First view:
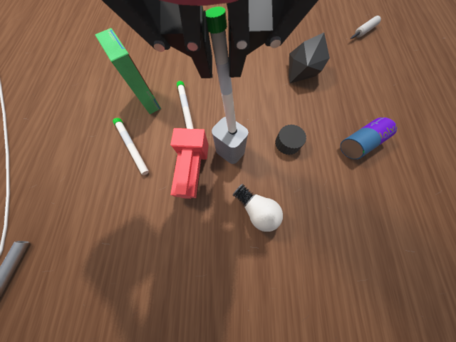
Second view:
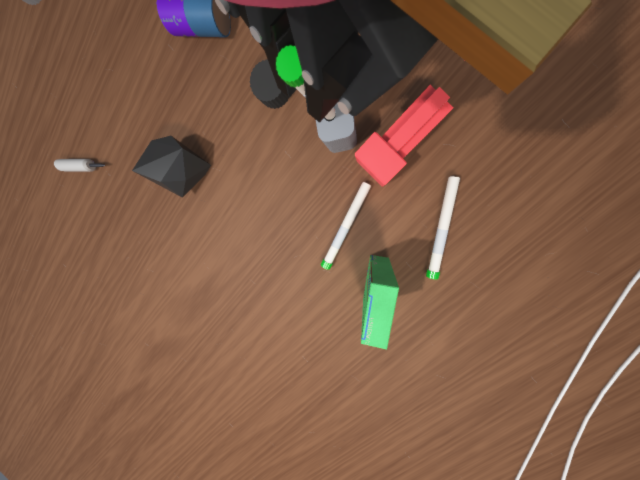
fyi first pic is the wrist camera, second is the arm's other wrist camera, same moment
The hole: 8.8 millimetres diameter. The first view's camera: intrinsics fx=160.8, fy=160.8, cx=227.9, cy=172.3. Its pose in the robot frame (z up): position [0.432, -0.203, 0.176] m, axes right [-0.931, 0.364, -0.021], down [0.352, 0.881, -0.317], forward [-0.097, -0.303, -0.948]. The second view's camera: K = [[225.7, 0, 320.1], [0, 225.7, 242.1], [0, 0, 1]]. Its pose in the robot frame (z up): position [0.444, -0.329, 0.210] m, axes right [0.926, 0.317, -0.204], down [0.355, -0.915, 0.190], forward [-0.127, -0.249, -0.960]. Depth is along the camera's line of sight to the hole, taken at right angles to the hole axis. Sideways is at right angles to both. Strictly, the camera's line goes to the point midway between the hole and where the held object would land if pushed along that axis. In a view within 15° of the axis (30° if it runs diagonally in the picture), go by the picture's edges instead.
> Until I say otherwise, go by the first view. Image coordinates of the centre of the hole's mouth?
[232, 130]

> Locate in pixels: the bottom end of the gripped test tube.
[232, 129]

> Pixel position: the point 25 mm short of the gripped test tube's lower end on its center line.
[229, 109]

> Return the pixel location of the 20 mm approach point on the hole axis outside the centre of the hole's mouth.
[232, 117]

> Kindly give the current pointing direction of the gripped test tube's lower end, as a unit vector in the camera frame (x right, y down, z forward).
[0.12, 0.42, 0.90]

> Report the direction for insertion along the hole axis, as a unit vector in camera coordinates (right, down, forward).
[0.02, 0.32, 0.95]

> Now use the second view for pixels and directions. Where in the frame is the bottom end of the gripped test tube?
[330, 113]

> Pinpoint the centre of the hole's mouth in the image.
[329, 114]

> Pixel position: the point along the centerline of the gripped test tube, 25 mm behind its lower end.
[323, 104]

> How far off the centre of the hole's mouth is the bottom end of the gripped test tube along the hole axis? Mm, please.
2 mm

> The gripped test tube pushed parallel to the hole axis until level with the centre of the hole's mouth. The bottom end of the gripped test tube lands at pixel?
[330, 114]

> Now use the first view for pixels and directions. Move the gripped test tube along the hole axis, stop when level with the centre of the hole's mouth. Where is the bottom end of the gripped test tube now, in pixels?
[232, 131]

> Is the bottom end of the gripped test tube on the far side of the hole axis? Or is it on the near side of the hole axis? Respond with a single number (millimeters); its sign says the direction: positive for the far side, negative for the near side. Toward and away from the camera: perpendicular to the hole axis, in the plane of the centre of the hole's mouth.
0

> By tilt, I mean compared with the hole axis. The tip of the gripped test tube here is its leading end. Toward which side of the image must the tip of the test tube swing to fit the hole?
Left

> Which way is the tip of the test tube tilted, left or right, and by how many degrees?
Right, 6 degrees

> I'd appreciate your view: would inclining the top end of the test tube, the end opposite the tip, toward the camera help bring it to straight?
Yes

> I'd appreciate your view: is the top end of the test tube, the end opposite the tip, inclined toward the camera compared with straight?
No
